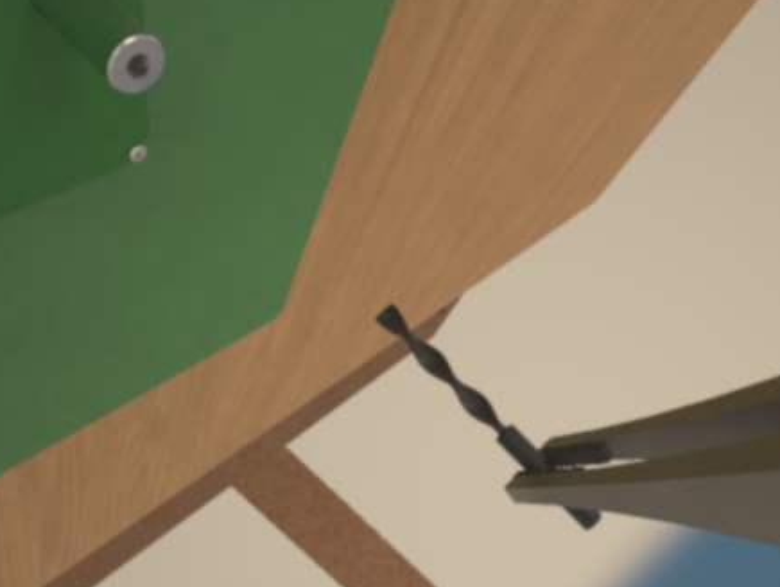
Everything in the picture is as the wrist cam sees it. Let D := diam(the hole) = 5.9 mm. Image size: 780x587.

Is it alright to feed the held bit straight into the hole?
Yes. It's lined up and straight, so guide it straight in.

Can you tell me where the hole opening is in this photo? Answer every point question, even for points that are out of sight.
[138, 66]

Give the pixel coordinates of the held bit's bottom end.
[383, 311]

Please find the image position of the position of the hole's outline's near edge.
[130, 58]

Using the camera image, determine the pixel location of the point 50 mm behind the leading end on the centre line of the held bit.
[537, 466]

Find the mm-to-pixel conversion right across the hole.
4.7

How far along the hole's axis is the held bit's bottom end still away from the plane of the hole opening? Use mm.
70.7 mm

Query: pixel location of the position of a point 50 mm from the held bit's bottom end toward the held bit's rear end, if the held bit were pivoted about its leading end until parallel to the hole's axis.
[537, 466]

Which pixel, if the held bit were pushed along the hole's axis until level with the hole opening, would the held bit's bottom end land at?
[138, 66]

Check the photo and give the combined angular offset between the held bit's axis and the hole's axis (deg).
0.2°
